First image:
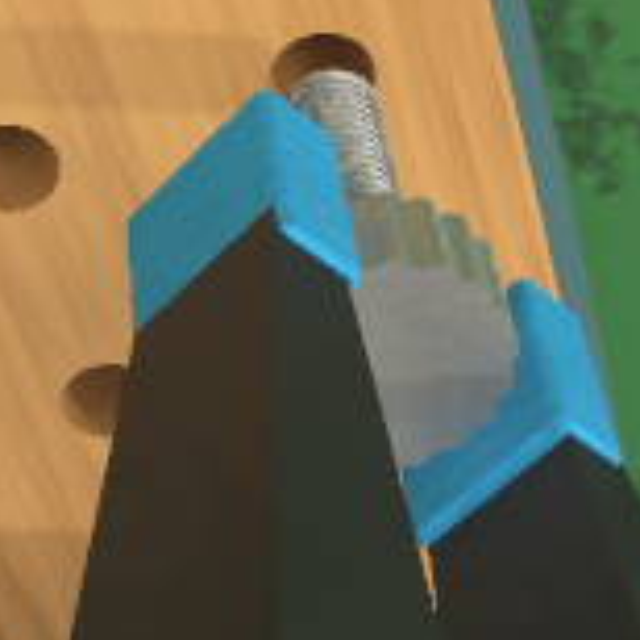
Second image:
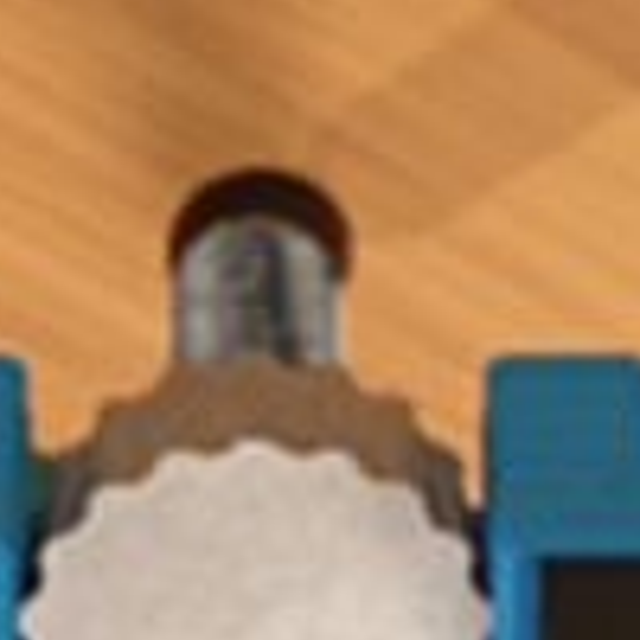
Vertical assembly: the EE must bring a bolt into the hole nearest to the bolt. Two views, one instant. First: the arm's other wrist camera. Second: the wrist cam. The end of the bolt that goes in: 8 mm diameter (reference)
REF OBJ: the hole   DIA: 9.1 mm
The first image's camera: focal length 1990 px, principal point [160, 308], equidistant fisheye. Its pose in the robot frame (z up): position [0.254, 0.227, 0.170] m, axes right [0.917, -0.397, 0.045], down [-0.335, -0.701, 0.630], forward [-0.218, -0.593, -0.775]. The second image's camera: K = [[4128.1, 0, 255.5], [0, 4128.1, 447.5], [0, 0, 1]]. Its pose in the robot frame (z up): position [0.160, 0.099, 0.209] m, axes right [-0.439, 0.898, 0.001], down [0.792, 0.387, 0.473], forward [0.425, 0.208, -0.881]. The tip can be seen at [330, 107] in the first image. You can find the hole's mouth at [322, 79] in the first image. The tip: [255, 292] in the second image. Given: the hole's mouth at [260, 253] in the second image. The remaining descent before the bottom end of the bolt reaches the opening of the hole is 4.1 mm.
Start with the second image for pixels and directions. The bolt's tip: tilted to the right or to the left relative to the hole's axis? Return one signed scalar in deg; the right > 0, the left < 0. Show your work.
Tip at [255, 292]
30 mm back along its center line: [256, 616]
If it were straight, that would be at [256, 616]
The difference has a component of 0.6 px to the right
At about 24.62 px/mm, that's 0.6 / 24.62 = 0.0 mm
Its back end leans asin(0.0 / 30) = 0° that way
=> 0
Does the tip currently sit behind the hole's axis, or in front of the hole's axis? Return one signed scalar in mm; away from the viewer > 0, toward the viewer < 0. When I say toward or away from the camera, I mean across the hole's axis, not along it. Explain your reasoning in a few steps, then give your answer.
The second image: tip at [255, 292], hole at [260, 253]
The first image: tip at [330, 107], hole at [322, 79]
Let g be the gap along the axis, d the offset away from the second image's camera, and s the offset to the right in the second image
s ≈ -0.2 mm
In the second image it looks 1.8 mm out along the axis: 0.43 g + 0.9 d = 1.8
In the first image it looks 2.4 mm out along the axis: 0.55 g - 0.5 d - 0.67 s = 2.4
Solving: g = 4.1 mm, d = 0.0 mm
=> 0.0
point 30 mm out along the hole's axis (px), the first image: [368, 307]
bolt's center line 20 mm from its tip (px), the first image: [360, 258]
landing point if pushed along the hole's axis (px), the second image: [255, 254]
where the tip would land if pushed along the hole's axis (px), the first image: [324, 80]
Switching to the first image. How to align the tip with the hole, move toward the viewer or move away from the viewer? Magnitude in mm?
0.1 mm toward
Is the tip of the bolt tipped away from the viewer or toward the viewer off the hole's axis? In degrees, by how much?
0°
